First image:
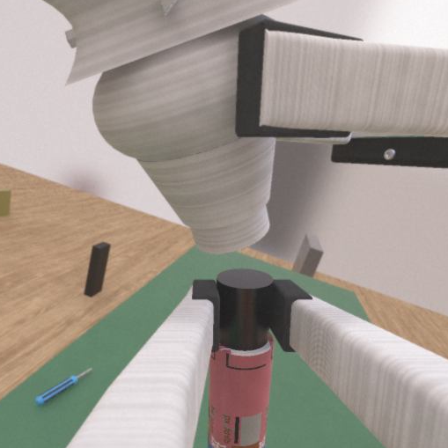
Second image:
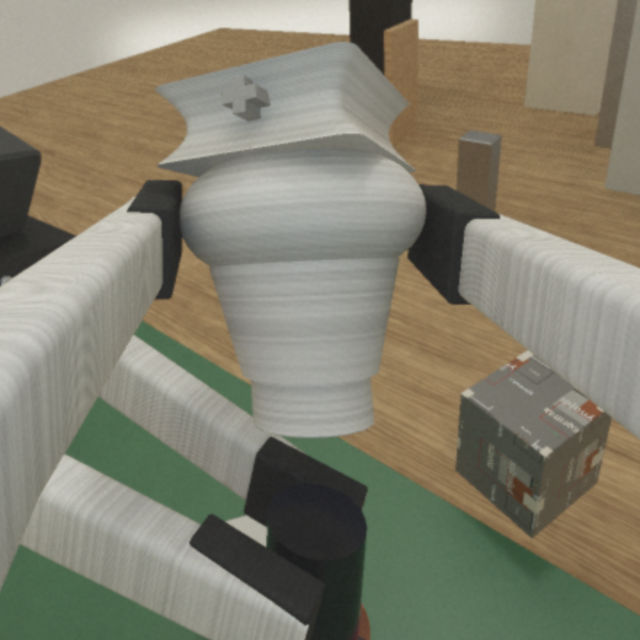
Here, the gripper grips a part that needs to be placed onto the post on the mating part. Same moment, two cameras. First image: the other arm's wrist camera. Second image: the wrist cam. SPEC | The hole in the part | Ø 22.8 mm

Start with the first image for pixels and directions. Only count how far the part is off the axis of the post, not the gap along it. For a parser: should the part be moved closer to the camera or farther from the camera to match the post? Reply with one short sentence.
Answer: It should be moved farther from the camera.
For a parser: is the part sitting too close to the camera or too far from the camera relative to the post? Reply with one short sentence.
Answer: It is too close to the camera.
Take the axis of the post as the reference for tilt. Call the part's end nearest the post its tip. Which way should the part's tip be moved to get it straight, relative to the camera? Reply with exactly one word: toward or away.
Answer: toward
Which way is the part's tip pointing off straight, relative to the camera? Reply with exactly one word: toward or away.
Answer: away
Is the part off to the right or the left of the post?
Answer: It's off to the left.
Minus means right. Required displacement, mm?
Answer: -5.4 mm
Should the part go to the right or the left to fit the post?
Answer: It should go to the right.
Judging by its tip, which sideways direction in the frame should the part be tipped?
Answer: Left
